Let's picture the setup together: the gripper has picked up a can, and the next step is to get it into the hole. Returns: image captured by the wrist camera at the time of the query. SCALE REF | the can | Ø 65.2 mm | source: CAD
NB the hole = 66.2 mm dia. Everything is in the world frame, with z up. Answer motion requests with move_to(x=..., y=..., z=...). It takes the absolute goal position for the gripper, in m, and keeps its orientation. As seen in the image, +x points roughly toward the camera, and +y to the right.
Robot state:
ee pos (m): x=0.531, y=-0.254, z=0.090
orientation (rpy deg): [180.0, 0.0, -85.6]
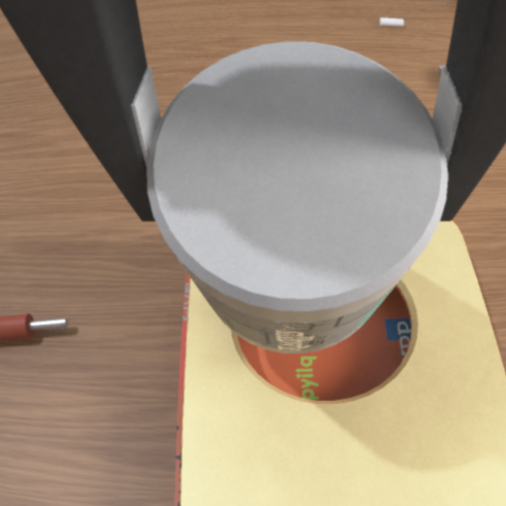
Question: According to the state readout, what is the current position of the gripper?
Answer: x=0.531, y=-0.254, z=0.090
